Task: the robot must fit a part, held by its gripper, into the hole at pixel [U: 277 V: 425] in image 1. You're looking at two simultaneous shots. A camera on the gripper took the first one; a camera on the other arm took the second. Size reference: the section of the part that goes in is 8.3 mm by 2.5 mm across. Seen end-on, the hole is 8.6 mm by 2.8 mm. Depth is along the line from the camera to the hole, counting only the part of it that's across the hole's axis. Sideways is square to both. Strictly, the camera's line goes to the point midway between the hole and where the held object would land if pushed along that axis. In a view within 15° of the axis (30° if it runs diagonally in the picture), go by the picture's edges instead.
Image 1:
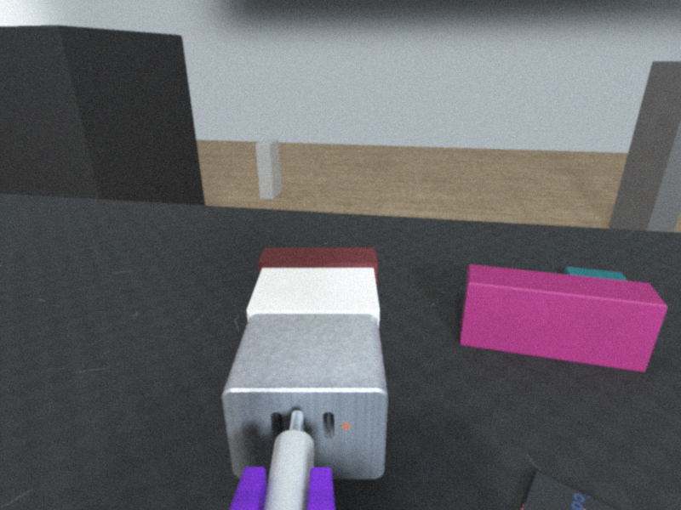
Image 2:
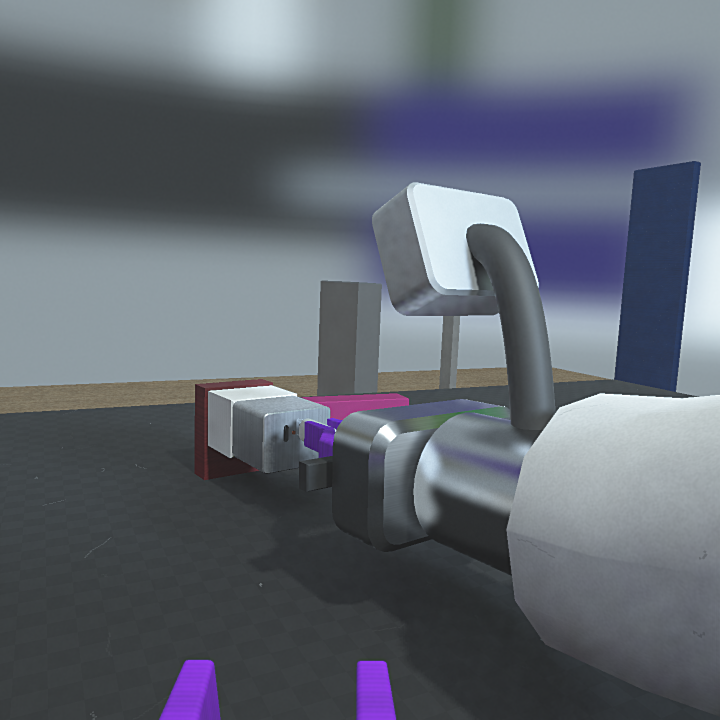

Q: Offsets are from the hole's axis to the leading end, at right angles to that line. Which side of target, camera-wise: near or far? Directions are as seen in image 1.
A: Near.
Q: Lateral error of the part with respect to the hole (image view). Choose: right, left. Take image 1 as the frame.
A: Right
